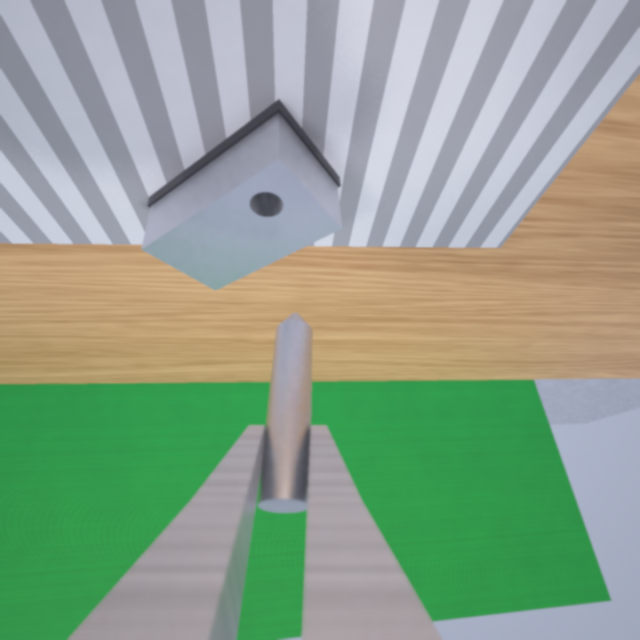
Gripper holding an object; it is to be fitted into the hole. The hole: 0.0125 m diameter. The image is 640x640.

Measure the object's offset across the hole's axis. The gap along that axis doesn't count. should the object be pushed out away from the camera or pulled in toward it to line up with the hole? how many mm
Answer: pulled in toward the camera, 8.1 mm

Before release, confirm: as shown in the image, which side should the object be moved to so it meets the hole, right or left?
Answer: Left

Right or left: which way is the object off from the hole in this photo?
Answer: It's off to the right.

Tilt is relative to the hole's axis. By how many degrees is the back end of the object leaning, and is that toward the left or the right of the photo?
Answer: 4°, toward the left.

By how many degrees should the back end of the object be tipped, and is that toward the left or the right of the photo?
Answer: 4°, toward the right.

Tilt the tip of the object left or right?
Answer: Left

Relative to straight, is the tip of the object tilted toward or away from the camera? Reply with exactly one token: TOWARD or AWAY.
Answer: AWAY
